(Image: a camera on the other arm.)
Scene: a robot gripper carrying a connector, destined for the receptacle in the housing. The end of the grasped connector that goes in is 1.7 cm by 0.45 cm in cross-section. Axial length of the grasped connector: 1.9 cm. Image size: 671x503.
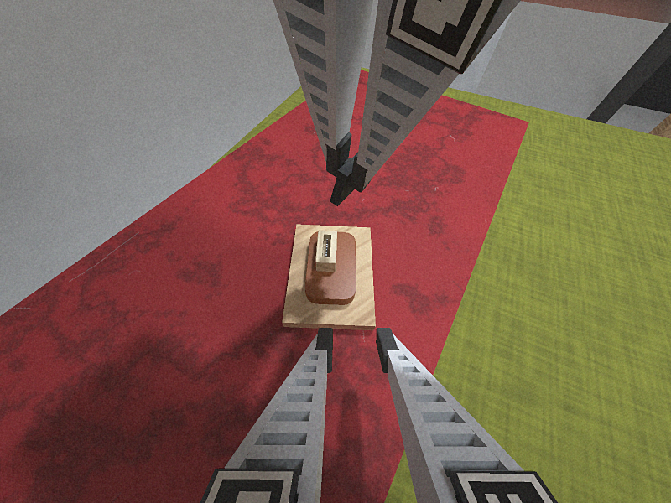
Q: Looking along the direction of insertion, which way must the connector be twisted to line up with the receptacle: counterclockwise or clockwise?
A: counterclockwise

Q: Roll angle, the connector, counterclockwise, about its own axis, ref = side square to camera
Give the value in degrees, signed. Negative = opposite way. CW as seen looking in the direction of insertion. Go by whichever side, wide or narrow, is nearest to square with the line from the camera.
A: -20

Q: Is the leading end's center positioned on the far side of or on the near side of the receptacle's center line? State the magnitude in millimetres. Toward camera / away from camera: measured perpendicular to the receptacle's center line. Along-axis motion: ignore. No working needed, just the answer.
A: 0 mm

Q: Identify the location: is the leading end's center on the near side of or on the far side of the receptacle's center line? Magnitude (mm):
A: 0 mm

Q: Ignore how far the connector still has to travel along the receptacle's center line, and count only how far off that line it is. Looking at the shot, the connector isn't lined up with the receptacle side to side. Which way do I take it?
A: Left

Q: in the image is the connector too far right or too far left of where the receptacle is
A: too far right

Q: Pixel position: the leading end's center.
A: (342, 195)

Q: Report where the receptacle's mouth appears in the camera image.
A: (326, 245)

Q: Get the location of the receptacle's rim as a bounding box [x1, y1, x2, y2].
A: [322, 234, 331, 257]

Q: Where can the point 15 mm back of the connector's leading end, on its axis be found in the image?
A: (351, 171)

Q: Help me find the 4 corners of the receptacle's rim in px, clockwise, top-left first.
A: (323, 234), (331, 234), (330, 257), (322, 257)

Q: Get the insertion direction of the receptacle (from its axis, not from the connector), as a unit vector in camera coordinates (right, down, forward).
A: [-0.03, 0.54, 0.84]

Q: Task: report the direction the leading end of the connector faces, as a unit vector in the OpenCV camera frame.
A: [-0.22, 0.53, 0.82]

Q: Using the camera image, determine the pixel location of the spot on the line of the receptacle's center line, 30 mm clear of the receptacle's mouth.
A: (326, 214)

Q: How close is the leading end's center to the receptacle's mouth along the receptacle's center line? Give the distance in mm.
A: 44 mm

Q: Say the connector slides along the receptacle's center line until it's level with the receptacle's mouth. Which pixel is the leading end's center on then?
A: (339, 245)
